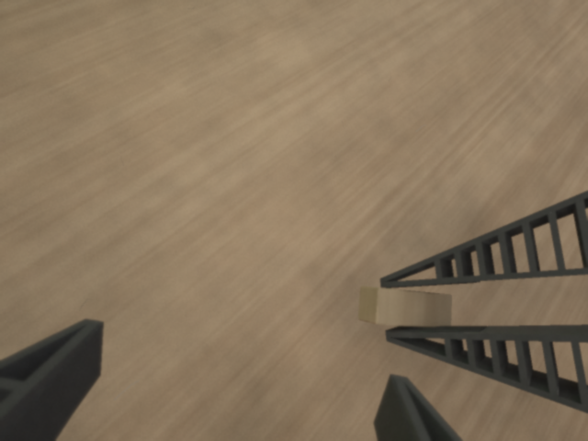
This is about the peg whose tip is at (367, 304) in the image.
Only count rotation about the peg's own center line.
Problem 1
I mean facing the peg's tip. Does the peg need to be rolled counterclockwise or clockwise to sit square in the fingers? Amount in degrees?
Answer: 5° counterclockwise
